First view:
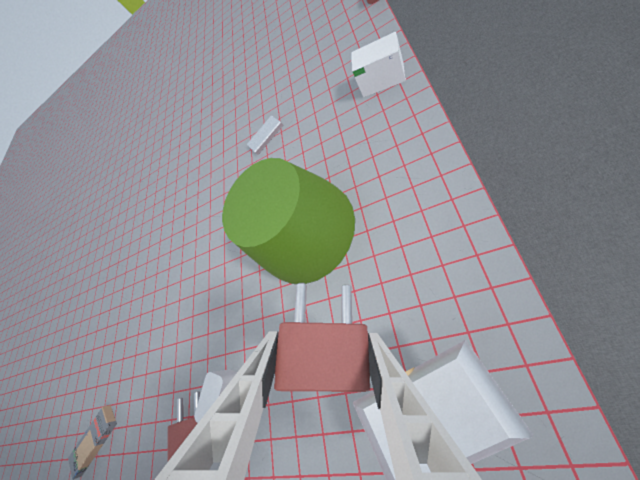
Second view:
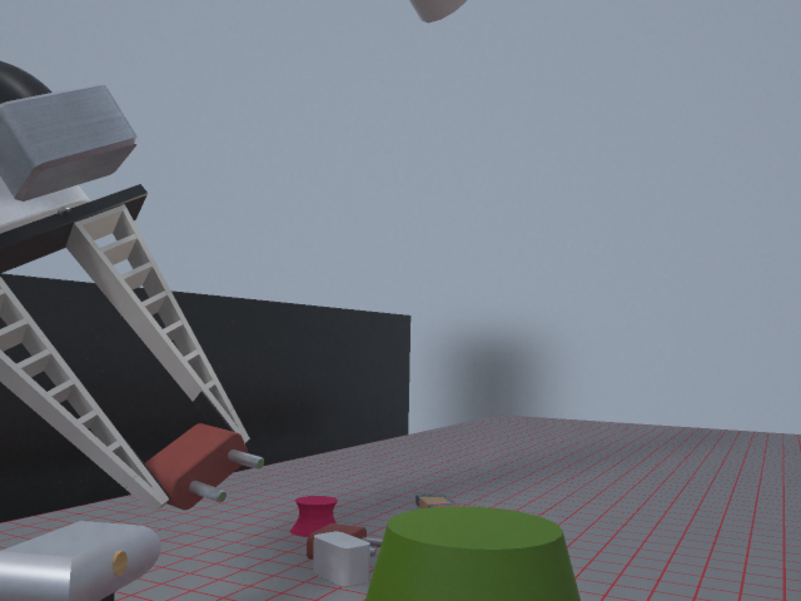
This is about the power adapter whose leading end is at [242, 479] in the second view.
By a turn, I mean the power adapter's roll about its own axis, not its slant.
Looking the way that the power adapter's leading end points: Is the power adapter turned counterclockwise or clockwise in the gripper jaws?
clockwise

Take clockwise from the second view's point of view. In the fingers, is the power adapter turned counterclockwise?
yes
